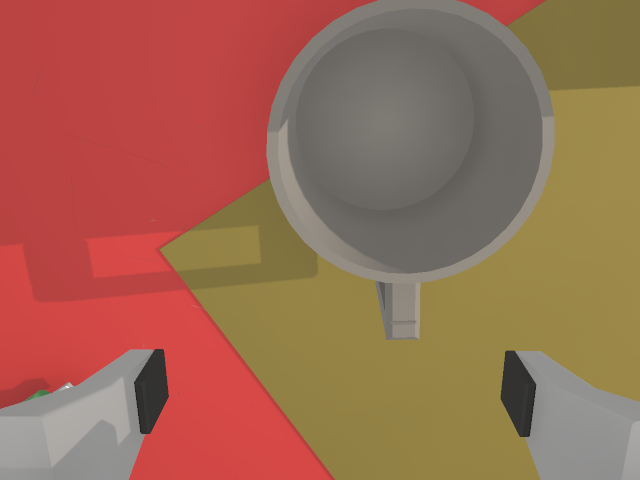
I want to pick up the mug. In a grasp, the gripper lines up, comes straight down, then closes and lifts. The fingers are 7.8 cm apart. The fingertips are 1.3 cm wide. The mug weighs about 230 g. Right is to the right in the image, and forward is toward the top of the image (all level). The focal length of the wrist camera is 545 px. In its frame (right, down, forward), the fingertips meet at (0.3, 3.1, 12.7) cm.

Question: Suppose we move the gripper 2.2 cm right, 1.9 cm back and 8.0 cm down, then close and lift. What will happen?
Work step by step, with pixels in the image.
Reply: Open fingertips: (289, 305) and (493, 305)
Their height above the table: 5.9 cm
Way in: clear.
The fingers overlap it by 1.6 cm from their tips.
Width at the pads: 1.1 cm
Once gripped, the pads press on it head-on.
Weight: about 230 g
Center of mass: (392, 147), 5.7 cm horizontally from the middle of where it's gripped
The pads can hold that.
Answer: It's held firmly, and lifts cleanly.

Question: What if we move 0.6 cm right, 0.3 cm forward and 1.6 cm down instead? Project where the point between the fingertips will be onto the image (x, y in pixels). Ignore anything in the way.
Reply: (357, 329)

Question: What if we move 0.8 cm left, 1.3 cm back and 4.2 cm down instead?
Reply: (306, 337)

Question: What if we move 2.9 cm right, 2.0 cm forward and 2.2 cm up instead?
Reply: (495, 341)

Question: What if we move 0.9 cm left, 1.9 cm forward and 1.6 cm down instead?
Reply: (297, 270)

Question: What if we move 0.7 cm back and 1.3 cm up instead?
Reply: (333, 436)

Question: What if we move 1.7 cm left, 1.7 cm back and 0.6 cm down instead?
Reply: (264, 419)

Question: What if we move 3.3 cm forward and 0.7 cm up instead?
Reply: (334, 246)
